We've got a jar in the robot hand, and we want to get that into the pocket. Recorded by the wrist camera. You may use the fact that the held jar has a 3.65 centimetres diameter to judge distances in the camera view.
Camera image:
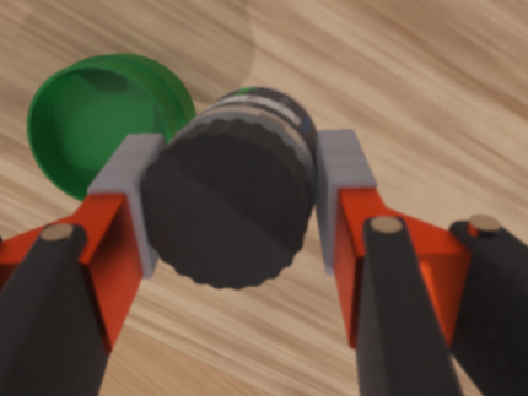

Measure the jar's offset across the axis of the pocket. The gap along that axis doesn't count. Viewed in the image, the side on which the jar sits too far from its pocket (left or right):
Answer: Right
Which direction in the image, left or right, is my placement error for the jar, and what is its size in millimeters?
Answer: Right, 52.8 mm
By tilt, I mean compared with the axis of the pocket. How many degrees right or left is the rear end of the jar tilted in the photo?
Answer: 5° left.
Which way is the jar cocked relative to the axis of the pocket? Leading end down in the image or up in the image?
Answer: Up
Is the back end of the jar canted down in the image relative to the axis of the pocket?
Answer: Yes
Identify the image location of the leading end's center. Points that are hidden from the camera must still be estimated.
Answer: [260, 144]
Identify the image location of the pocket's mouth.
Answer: [99, 139]
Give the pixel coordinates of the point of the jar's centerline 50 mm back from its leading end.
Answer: [223, 212]
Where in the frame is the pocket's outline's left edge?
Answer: [31, 139]
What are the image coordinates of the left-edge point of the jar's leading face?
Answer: [208, 142]
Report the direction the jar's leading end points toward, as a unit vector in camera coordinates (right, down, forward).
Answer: [0.12, -0.38, 0.92]
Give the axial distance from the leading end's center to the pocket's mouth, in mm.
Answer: 8.1 mm
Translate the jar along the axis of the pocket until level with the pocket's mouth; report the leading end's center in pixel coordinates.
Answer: [261, 138]
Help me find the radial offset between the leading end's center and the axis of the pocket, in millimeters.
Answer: 52.8 mm
